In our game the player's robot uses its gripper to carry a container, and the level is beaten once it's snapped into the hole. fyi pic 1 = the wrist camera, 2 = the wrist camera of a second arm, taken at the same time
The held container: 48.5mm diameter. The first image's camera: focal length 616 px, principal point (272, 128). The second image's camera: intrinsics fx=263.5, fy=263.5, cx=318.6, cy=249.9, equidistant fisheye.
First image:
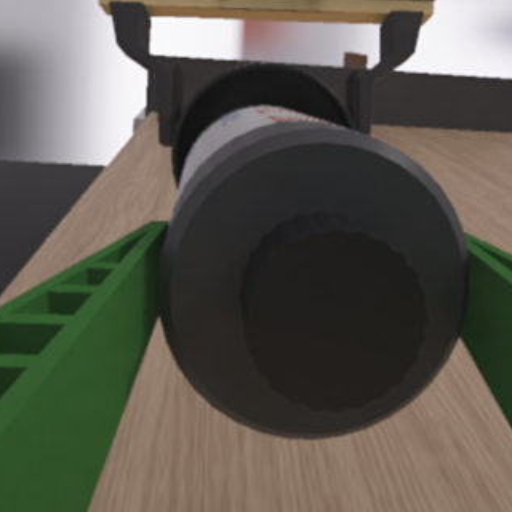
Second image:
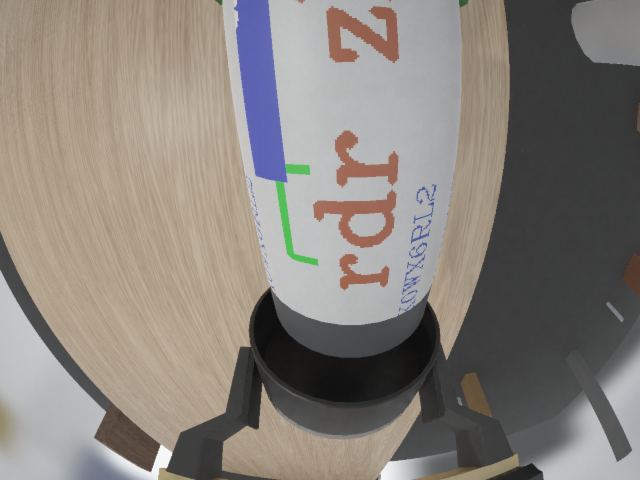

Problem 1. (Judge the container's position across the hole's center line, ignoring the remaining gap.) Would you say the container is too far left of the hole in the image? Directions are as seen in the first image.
Yes
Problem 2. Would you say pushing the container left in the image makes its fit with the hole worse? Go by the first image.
Yes
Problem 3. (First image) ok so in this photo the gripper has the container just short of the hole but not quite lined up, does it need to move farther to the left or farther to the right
farther to the right
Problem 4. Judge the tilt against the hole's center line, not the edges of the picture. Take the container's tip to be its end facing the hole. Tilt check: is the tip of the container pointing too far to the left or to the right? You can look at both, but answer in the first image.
left
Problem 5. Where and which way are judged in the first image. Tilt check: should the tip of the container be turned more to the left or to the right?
right
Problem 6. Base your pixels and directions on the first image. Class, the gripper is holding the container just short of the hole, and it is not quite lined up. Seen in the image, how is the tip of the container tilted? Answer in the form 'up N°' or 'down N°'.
down 2.2°
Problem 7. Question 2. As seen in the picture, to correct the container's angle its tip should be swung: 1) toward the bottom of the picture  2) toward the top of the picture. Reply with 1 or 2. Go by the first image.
2
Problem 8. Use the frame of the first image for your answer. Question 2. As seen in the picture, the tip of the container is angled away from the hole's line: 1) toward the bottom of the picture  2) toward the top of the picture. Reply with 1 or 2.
1
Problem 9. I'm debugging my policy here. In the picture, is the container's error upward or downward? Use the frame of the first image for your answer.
Downward
